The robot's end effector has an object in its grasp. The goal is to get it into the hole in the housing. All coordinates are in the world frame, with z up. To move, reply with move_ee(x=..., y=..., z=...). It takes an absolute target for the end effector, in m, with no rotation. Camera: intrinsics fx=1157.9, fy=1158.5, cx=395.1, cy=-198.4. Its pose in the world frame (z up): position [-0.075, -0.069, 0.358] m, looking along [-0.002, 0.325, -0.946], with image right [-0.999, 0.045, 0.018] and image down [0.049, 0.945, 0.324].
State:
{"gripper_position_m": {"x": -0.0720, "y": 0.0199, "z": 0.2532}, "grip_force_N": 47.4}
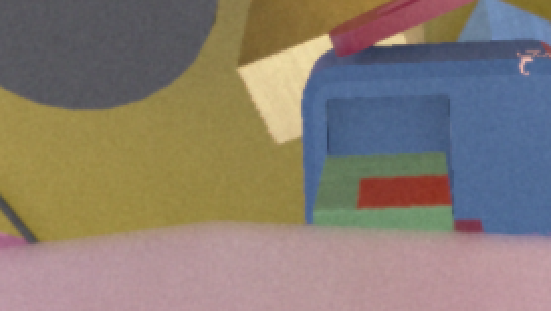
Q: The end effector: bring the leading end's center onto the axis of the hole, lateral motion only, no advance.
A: move_ee(x=-0.0720, y=0.0199, z=0.2532)

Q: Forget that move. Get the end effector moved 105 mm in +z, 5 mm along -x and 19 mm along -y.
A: move_ee(x=-0.0770, y=0.0009, z=0.3582)
